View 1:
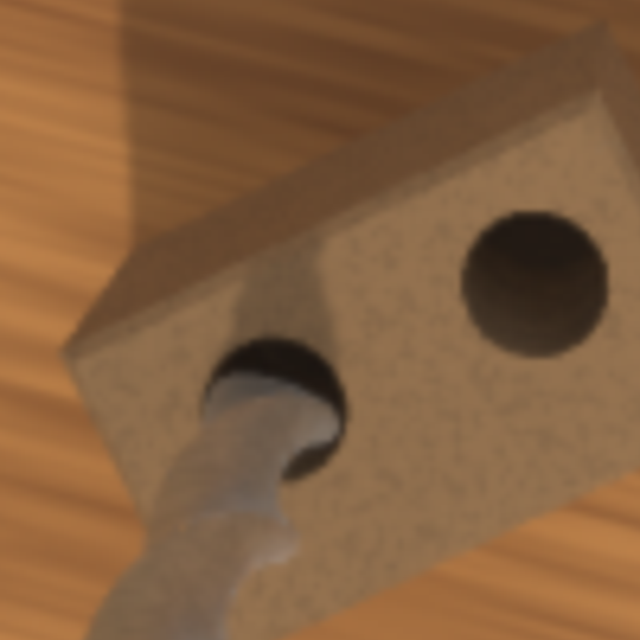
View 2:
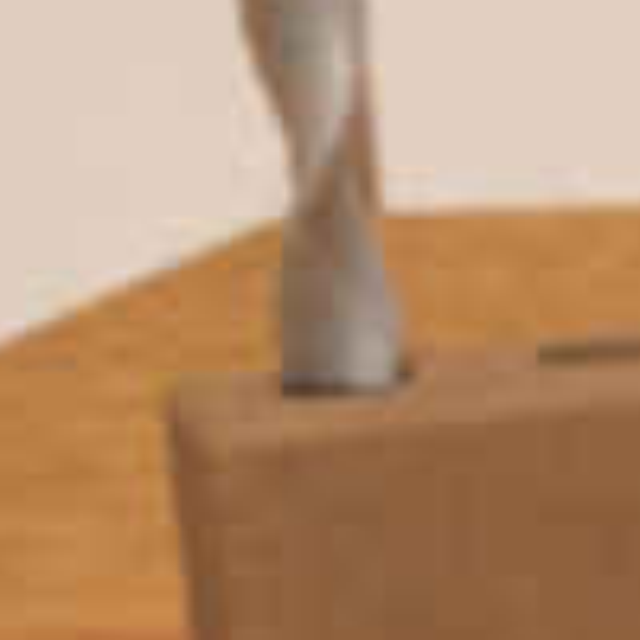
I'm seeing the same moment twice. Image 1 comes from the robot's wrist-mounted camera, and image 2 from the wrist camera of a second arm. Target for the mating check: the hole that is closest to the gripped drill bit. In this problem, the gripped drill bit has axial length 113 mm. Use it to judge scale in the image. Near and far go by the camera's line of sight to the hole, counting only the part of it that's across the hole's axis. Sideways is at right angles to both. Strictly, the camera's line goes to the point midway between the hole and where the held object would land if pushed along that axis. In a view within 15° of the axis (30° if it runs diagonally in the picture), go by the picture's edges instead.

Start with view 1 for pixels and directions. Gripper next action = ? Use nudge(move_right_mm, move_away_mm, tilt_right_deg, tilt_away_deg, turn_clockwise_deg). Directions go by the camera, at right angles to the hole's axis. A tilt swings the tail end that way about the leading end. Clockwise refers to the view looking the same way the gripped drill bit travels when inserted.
nudge(0.0, 0.1, 0, 0, 0)
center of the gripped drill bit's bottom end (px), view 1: (274, 410)
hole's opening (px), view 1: (274, 410)
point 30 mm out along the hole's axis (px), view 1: (220, 538)
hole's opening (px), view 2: (342, 383)
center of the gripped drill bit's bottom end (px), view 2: (342, 381)
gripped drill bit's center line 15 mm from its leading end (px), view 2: (324, 206)
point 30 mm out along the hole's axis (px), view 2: (306, 29)
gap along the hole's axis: 0.2 mm
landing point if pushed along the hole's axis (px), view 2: (342, 382)
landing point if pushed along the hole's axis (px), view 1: (274, 409)
